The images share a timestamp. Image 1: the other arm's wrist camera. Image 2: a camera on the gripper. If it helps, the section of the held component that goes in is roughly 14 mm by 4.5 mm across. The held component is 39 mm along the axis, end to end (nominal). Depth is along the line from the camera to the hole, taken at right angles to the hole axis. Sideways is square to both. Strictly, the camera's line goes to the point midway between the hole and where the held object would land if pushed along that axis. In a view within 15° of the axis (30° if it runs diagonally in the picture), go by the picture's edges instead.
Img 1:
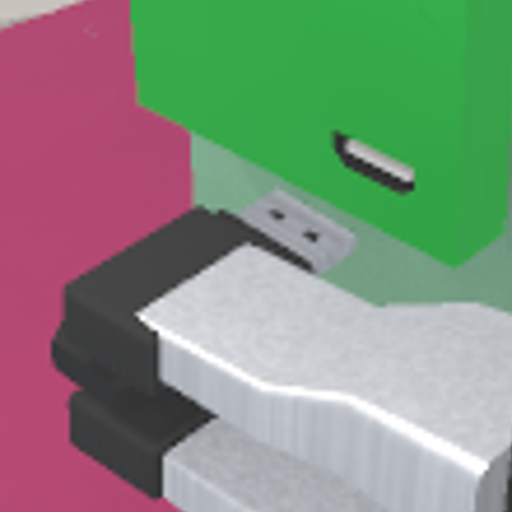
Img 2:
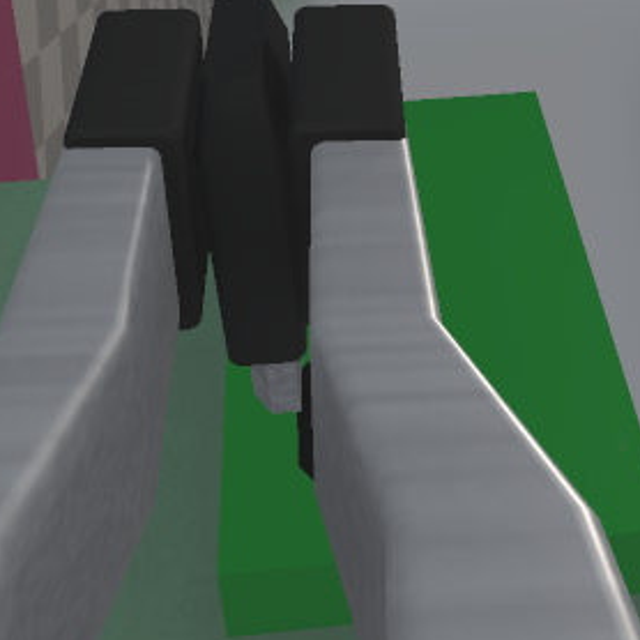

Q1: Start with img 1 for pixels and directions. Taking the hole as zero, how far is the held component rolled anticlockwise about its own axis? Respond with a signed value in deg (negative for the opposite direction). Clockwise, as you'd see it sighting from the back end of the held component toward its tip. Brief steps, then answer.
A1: Across its tip, its midline runs from [279, 200] to [356, 247]
Matched to the hole, that would run from [279, 202] to [356, 245]
So it's rolled about 2° clockwise
=> -2
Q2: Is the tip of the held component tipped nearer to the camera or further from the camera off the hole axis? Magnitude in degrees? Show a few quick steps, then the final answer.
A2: If it were straight, the held component would be seen about 54° from end-on
It's seen about 56° from end-on
Its back end leans 56 - 54 = 2° further from the camera, so its tip points nearer to the camera
=> nearer, 2°
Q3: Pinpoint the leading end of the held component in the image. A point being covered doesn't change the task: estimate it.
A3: [317, 223]
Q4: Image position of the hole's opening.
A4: [373, 165]
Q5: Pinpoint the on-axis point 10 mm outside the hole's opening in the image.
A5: [322, 197]
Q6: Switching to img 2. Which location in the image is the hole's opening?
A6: [321, 416]
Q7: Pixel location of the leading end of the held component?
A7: [280, 349]
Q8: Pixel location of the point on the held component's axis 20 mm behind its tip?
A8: [260, 202]
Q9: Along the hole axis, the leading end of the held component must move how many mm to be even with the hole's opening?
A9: 11.1 mm
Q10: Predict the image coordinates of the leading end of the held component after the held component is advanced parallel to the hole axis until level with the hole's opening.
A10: [286, 418]
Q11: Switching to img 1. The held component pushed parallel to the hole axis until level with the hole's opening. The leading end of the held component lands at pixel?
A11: [372, 187]
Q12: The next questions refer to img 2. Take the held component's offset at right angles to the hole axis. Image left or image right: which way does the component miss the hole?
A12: Image left
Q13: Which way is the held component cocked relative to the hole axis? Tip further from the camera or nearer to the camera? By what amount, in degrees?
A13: nearer, 2°
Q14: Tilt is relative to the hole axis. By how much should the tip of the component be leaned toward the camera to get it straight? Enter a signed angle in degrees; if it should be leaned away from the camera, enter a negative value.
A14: -2°
